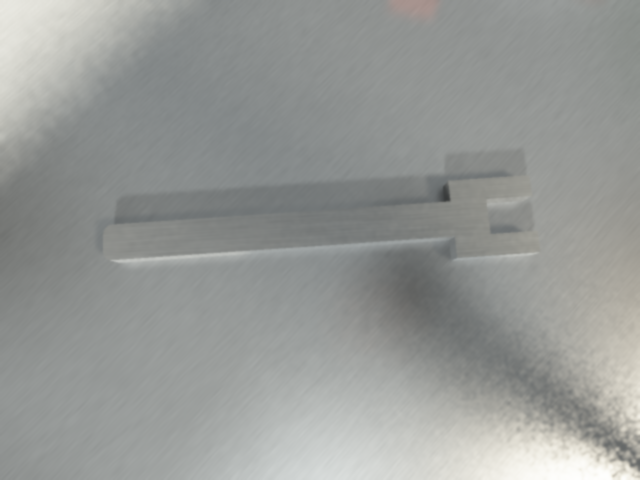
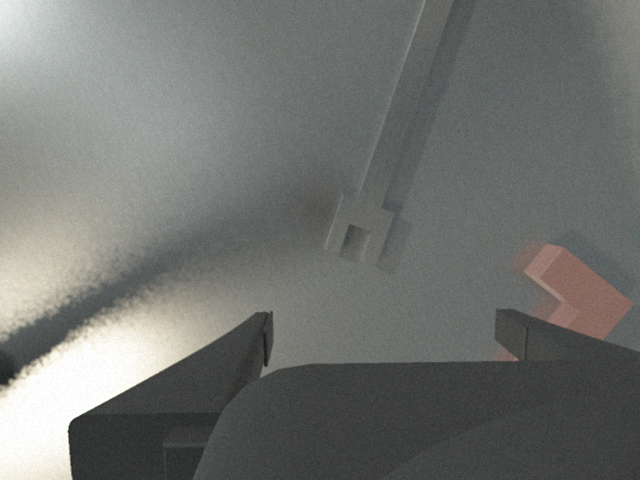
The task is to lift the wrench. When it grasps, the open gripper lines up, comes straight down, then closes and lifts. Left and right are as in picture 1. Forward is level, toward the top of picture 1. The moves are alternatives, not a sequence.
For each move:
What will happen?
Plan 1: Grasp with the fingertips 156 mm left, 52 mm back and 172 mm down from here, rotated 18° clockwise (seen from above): A finger hits the wrench on the way in.
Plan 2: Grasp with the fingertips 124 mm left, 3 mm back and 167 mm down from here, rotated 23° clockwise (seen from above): It's held firmly, and lifts cleanly.
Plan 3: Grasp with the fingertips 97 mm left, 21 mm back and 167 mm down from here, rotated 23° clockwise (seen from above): It's held firmly, and lifts cleanly.
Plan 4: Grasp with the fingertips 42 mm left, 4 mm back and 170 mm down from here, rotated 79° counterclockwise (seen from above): A finger hits the wrench on the way in.
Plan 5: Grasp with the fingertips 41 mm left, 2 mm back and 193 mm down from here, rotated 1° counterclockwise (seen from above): A finger hits the table on the way in.
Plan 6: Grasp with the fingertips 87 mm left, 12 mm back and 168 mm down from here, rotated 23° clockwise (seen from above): It's held firmly, and lifts cleanly.
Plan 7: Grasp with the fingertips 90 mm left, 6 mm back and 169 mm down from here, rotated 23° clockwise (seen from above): It's held firmly, and lifts cleanly.
